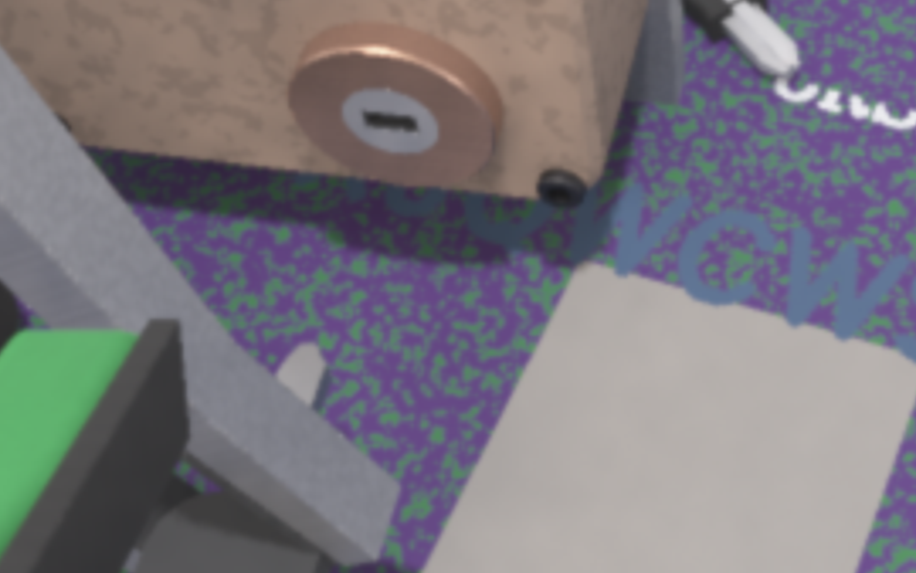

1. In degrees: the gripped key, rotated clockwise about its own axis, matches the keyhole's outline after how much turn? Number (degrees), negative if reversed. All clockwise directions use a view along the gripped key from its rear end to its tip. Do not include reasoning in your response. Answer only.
11
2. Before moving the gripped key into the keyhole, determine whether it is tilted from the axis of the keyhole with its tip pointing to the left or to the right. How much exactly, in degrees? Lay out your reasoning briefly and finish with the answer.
Tip at [312, 350]
20 mm back along its center line: [259, 496]
If it were straight, that would be at [258, 495]
The difference has a component of 1.1 px to the right
At about 8.8 px/mm, that's 1.1 / 8.8 = 0.1 mm
Its rear end leans asin(0.1 / 20) = 0° that way
Answer: 0°
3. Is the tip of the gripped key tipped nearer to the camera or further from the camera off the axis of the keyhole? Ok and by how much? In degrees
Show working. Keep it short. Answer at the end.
If it were straight, the gripped key would be seen about 61° from end-on
It's seen about 61° from end-on
Its rear end leans 61 - 61 = 0°
Answer: 0°
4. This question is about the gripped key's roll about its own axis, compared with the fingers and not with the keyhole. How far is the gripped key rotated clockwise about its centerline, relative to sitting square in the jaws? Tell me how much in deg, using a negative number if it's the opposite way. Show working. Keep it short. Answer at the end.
Across its tip, its midline runs from [304, 349] to [319, 350]
Square in the fingers, that would run from [306, 351] to [317, 348]
So it's rolled about 22° clockwise
Answer: 22
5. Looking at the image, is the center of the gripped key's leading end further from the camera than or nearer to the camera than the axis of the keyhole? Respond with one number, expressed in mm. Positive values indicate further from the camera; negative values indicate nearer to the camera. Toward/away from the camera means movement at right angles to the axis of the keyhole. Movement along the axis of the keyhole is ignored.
11.1
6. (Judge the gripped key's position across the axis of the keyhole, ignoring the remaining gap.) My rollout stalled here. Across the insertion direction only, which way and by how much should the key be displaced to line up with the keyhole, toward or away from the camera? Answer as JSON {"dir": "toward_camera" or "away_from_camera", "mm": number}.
{"dir": "toward_camera", "mm": 11.1}
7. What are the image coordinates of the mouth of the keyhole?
[390, 121]
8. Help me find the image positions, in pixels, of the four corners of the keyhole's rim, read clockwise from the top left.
[361, 110], [415, 116], [419, 133], [365, 127]
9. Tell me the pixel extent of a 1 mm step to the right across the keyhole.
8.0
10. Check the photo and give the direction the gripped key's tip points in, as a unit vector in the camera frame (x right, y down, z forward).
[0.17, -0.74, 0.65]
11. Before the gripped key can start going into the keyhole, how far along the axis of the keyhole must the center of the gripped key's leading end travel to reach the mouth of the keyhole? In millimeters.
28.0 mm
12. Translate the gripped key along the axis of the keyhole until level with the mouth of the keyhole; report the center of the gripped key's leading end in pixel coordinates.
[378, 170]
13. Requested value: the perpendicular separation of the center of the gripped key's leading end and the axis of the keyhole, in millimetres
11.2
